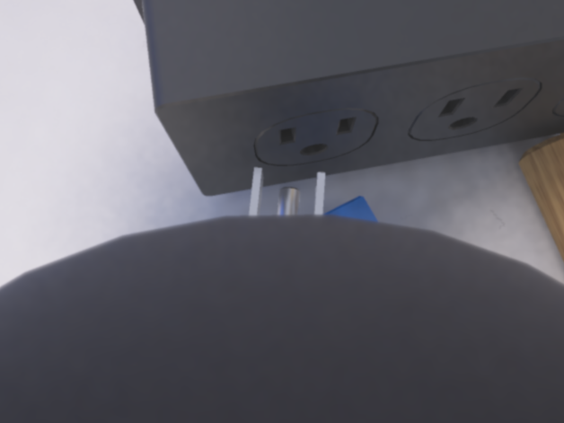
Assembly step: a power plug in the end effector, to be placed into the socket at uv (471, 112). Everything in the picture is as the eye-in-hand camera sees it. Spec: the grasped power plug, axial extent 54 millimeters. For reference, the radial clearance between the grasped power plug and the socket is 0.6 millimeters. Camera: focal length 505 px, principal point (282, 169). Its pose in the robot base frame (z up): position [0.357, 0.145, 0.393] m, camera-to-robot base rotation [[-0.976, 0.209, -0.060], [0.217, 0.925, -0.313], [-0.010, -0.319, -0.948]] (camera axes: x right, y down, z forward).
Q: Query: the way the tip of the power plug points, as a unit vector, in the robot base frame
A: [-0.30, -0.95, -0.01]
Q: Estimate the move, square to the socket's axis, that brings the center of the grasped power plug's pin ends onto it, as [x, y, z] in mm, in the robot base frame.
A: [-43.3, 1.6, -0.7]
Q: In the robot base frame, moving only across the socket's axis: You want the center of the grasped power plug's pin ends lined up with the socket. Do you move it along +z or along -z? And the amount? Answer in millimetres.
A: -z, 0.7 mm
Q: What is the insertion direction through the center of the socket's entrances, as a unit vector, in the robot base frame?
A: [-0.04, -1.00, 0.00]
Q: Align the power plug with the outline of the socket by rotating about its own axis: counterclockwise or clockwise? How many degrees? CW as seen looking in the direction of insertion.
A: 0 degrees
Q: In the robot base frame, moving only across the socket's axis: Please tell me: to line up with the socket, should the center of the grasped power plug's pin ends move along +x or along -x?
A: -x
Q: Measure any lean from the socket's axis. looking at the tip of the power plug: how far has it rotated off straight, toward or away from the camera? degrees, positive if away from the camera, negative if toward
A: +5°
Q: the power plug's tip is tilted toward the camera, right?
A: no
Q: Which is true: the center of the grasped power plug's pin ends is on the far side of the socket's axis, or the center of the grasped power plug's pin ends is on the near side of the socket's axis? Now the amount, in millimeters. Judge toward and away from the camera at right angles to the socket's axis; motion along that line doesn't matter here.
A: near side, 12.0 mm
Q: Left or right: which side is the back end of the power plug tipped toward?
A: Left
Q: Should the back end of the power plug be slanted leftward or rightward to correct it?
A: It should be slanted rightward.
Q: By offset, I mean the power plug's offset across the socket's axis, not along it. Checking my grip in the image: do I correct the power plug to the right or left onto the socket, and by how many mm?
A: Right, 41.7 mm
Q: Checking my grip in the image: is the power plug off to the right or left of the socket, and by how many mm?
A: Left, 41.7 mm
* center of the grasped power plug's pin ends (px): (290, 181)
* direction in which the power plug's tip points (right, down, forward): [0.09, -0.94, 0.33]
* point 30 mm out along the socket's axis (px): (514, 242)
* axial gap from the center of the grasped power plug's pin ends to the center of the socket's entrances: 8.5 mm
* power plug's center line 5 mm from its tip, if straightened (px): (294, 203)
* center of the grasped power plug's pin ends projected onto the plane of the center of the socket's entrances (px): (282, 144)
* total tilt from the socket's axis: 16 degrees
